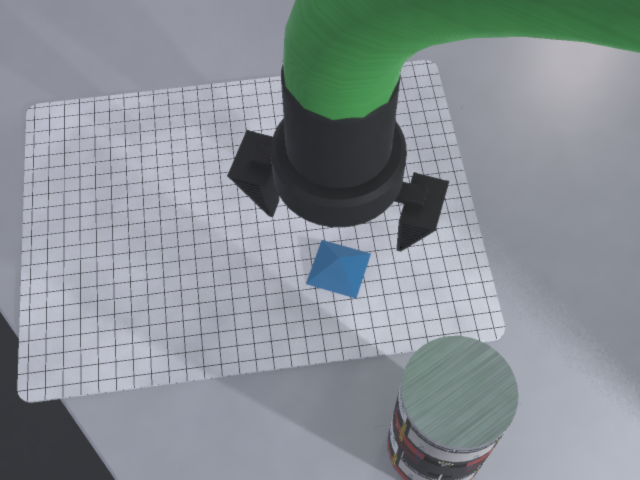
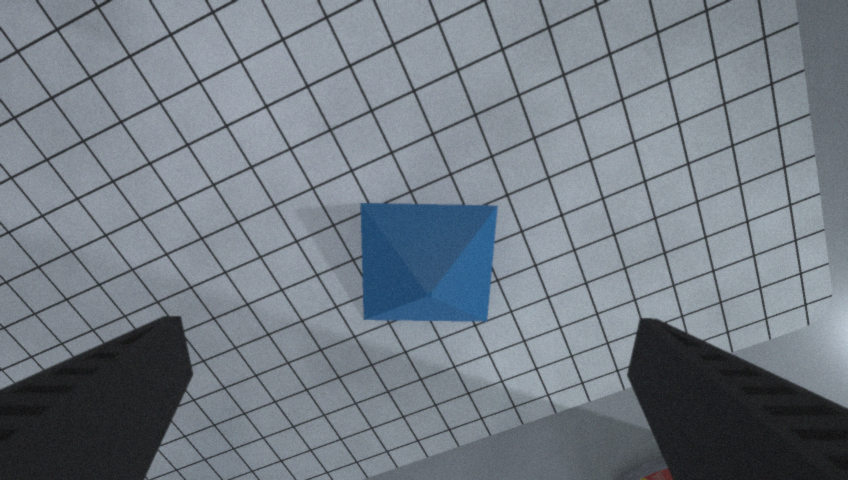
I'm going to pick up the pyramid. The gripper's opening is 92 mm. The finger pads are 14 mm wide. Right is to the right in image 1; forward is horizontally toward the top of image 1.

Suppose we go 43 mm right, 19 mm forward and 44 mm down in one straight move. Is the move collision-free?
Yes.
